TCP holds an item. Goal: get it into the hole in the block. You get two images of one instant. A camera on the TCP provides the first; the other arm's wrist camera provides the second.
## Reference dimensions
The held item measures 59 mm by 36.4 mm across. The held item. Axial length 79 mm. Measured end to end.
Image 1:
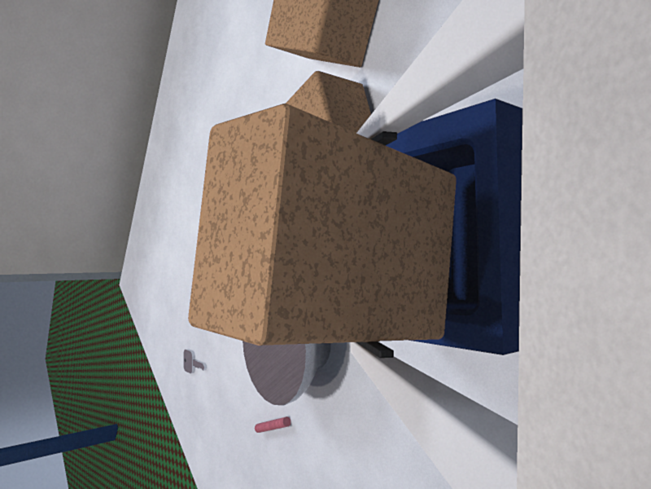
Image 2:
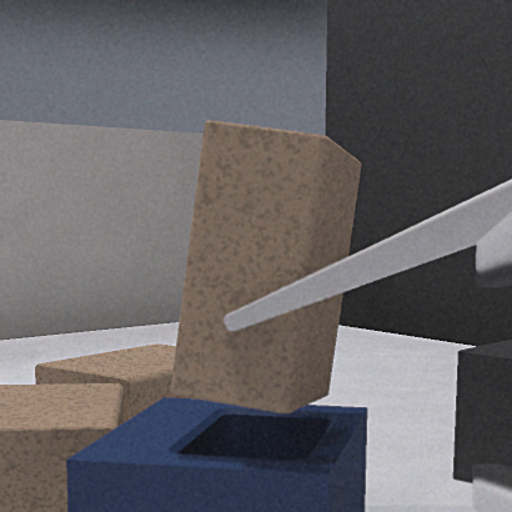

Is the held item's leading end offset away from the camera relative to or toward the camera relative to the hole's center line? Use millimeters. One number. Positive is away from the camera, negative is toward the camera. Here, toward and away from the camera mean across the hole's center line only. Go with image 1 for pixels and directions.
-1.5

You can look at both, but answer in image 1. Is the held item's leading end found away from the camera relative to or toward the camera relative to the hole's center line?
toward

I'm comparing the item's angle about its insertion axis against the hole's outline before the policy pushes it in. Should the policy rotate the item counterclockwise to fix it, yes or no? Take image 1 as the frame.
Yes.

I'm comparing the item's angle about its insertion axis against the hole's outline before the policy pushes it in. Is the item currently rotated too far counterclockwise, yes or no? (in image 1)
No.

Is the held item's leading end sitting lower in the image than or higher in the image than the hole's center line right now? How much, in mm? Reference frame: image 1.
lower, 10.0 mm

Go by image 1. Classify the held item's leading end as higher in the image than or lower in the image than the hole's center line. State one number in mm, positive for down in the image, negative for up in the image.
10.0

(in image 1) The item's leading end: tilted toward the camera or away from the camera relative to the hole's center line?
away

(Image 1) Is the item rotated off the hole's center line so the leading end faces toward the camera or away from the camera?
away
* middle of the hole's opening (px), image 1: (429, 229)
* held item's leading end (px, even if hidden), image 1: (408, 254)
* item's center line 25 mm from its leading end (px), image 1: (365, 246)
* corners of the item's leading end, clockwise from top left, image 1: (378, 182), (455, 175), (443, 338), (366, 324)
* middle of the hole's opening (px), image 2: (259, 431)
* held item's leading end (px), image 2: (255, 395)
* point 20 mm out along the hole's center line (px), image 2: (259, 371)
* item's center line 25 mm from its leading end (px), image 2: (265, 316)
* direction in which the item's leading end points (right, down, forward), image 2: [-0.15, 0.99, 0.09]
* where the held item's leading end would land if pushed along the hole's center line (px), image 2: (254, 438)
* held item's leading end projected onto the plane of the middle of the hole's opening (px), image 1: (432, 254)

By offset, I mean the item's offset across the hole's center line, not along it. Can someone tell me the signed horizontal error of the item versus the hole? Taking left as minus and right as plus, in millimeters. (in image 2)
-1.4 mm

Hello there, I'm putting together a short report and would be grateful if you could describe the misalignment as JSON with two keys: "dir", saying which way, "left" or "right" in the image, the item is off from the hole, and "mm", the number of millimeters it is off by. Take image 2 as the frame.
{"dir": "left", "mm": 1.4}
